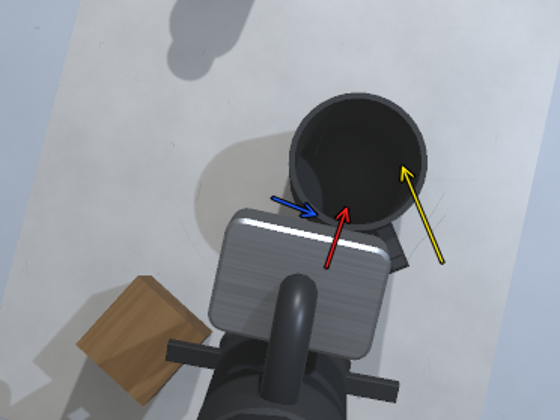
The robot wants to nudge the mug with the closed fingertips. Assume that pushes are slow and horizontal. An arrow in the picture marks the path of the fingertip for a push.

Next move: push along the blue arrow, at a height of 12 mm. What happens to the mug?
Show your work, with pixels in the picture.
The push goes from (272, 198) to (315, 214).
In the picture, it goes mostly right.
The center of mass is at (355, 180). Projected to the push's height, it's at (352, 185).
The push's line passes below the center of mass.
Pushing right, below the center of mass, turns it counterclockwise.
Answer: It slides, and turns counterclockwise by about 20° (seen from above).
